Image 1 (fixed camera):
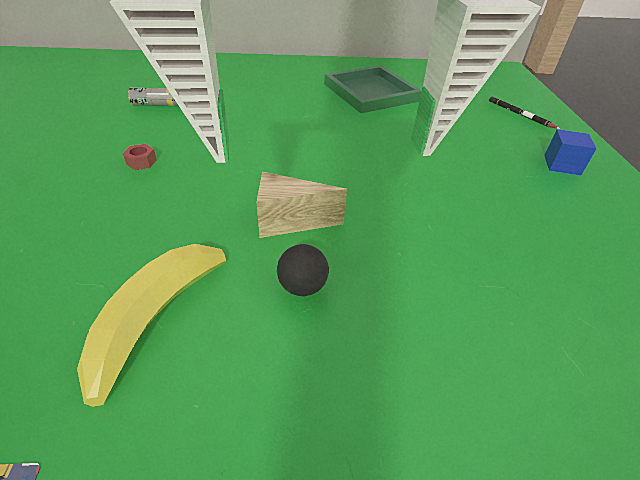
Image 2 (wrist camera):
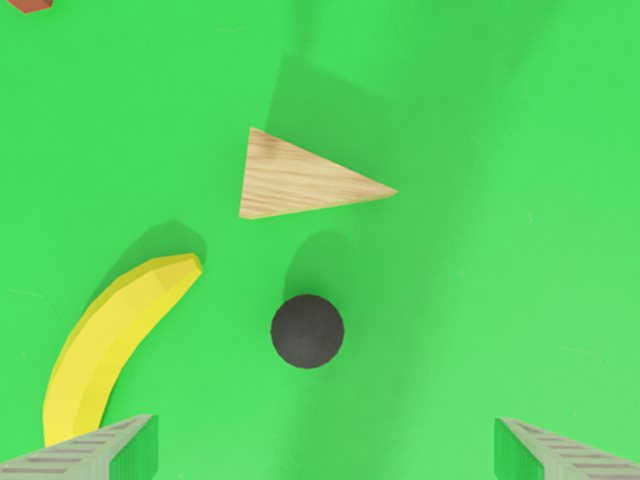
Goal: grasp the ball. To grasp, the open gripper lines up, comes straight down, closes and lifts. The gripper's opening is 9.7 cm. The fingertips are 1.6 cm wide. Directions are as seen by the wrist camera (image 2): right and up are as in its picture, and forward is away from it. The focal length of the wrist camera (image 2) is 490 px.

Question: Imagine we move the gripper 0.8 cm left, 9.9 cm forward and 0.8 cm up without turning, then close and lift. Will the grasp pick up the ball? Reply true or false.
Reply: true

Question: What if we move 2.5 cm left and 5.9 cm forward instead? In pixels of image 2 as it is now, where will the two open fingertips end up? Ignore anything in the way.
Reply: (146, 383) and (382, 385)

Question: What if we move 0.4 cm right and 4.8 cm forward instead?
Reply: (210, 391) and (460, 393)
